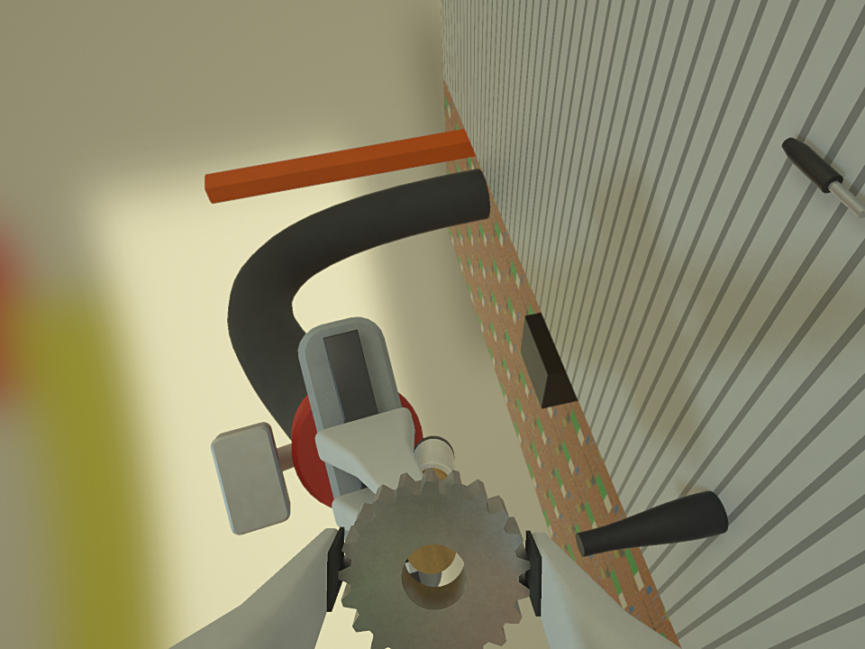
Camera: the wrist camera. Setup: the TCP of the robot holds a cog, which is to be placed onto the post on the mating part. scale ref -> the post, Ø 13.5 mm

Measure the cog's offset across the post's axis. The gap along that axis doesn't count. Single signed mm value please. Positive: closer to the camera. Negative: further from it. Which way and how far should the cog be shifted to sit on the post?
-1
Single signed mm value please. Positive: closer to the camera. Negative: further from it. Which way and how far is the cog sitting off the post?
1
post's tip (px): (430, 548)
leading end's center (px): (434, 556)
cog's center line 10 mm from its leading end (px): (434, 573)
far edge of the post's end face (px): (430, 573)
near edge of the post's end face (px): (431, 523)
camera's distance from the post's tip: 17.6 cm
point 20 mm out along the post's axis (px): (429, 580)
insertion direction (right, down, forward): [0.01, -0.01, 1.00]
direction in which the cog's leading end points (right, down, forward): [0.01, -0.02, 1.00]
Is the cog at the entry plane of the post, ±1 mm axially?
no
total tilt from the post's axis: 0 degrees
